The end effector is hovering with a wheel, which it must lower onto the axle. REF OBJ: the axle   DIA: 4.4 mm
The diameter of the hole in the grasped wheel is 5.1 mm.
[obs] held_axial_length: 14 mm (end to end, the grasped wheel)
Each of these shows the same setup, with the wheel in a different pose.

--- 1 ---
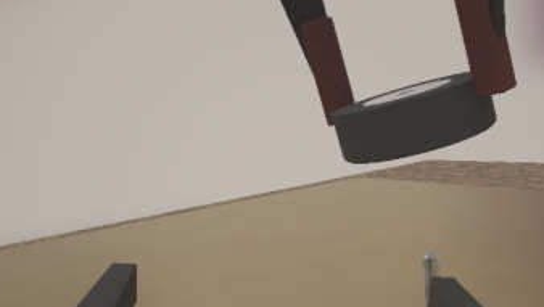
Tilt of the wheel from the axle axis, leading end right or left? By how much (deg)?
Right, 9 deg

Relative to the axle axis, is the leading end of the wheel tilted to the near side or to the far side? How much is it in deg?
Far side, 5 deg

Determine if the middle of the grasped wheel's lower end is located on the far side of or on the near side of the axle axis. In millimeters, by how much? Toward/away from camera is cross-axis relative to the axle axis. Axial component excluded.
Near side, 0.9 mm

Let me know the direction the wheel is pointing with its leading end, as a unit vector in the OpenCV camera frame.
[0.29, 0.94, 0.20]

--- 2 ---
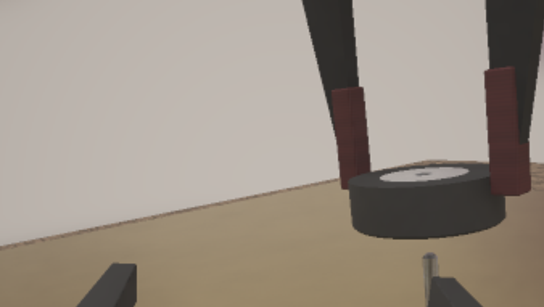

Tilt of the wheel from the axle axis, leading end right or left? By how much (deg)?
0 deg

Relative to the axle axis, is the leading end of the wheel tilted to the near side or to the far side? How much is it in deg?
0 deg

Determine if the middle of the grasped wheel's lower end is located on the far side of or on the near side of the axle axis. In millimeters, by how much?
0.0 mm

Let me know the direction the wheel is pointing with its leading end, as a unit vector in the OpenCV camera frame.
[0.11, 0.98, 0.16]

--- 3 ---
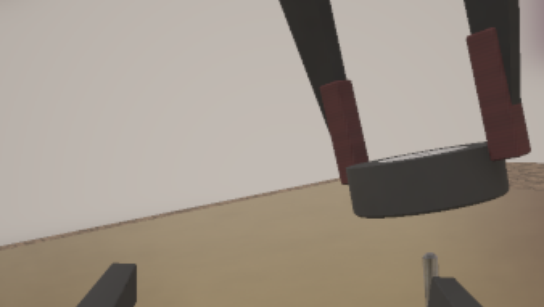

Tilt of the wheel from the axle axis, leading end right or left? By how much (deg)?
Right, 5 deg

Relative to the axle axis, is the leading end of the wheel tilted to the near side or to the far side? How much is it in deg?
Near side, 4 deg

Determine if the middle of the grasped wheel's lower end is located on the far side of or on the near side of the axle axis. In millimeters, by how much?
Near side, 2.9 mm

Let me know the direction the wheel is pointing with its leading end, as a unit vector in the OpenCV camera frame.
[0.18, 0.98, 0.08]

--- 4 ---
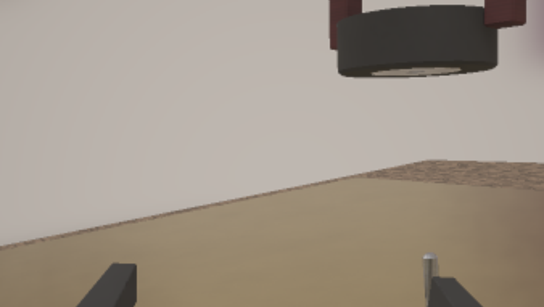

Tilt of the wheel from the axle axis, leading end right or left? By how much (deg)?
Left, 4 deg

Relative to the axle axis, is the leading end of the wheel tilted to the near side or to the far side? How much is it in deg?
Near side, 3 deg

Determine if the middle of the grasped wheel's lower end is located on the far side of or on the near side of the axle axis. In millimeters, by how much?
0.0 mm

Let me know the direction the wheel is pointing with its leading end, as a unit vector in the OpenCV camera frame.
[0.03, 0.99, 0.13]

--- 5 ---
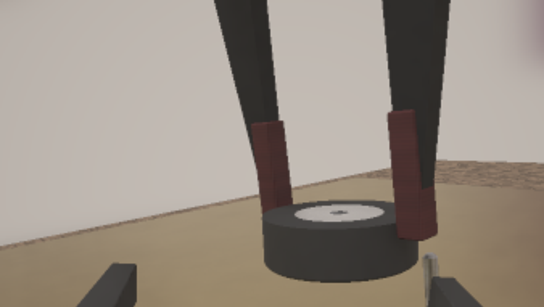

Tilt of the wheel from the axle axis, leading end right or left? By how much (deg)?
Left, 4 deg

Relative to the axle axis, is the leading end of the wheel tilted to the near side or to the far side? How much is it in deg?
Near side, 1 deg

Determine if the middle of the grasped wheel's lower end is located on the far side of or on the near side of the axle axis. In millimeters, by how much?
Near side, 8.9 mm

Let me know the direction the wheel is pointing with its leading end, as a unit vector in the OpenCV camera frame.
[0.05, 0.99, 0.16]

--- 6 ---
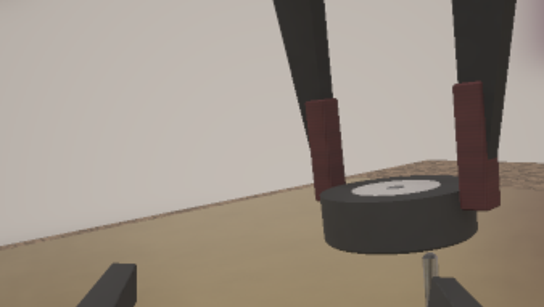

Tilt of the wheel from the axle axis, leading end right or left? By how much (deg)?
0 deg

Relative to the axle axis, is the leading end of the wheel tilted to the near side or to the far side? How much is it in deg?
0 deg

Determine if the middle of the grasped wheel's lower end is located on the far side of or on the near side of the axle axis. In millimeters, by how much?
Near side, 3.4 mm

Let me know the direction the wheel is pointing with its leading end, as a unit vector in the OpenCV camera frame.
[0.11, 0.98, 0.16]

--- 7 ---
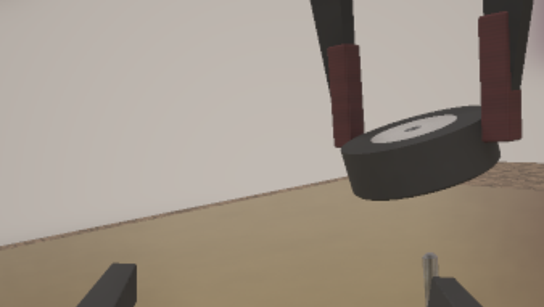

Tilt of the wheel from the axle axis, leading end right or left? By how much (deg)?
Right, 10 deg

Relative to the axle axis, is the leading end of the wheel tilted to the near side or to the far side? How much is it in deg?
Far side, 7 deg

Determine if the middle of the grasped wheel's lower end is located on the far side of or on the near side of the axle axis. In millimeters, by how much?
Far side, 3.8 mm

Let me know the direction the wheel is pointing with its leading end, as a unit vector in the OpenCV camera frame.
[0.30, 0.93, 0.23]

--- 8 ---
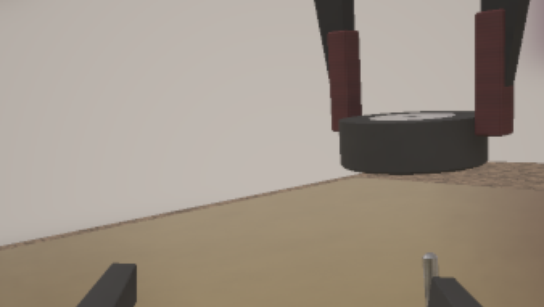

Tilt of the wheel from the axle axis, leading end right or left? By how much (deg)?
Left, 3 deg

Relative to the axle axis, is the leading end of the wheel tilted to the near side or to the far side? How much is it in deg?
Far side, 2 deg

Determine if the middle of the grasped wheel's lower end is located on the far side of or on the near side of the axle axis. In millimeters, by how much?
Far side, 8.2 mm

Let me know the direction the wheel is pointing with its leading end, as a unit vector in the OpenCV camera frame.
[0.06, 0.98, 0.20]
